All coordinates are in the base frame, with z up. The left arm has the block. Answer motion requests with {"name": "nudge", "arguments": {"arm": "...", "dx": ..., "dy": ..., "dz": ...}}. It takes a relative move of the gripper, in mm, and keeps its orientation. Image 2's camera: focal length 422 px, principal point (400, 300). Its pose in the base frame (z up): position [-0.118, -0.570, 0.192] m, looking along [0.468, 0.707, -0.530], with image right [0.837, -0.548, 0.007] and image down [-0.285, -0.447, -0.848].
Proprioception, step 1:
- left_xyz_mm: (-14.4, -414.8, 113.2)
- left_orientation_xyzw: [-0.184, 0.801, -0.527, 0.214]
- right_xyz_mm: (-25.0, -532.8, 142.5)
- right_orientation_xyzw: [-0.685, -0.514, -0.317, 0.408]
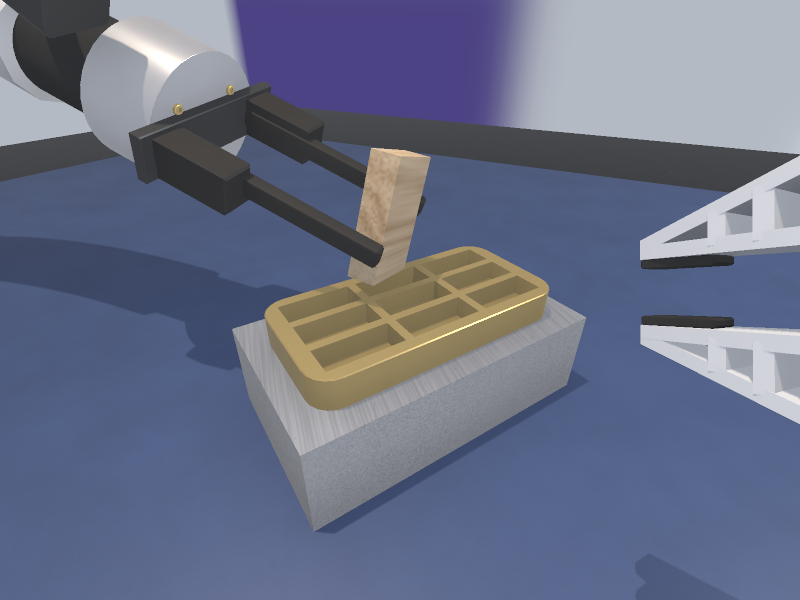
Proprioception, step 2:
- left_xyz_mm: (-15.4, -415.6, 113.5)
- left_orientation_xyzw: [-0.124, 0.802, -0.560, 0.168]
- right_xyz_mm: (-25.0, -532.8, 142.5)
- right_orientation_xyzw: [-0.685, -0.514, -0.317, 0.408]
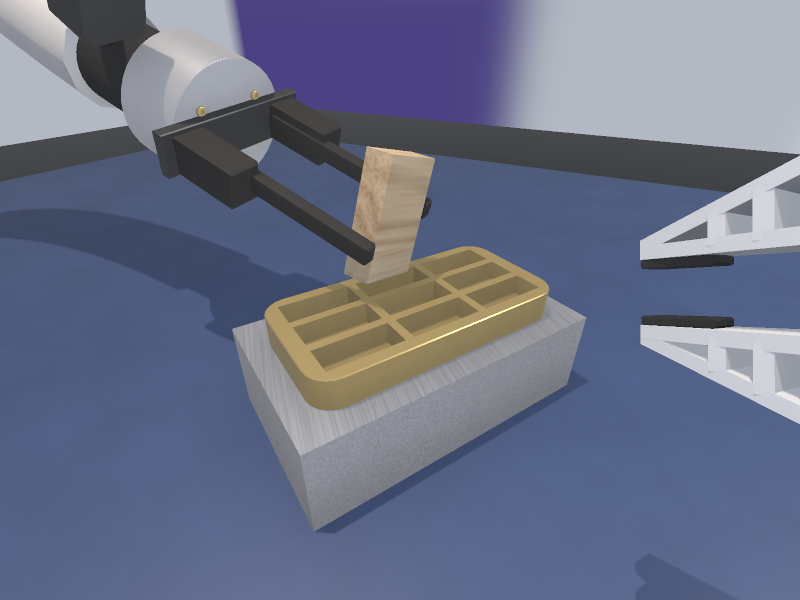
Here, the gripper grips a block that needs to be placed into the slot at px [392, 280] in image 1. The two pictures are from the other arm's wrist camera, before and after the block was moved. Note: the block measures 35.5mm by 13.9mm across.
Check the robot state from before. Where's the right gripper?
(-25.0, -532.8, 142.5)
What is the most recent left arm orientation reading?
[-0.124, 0.802, -0.560, 0.168]
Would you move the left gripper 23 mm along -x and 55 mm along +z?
{"name": "nudge", "arguments": {"arm": "left", "dx": -23.0, "dy": 0.0, "dz": 55.0}}
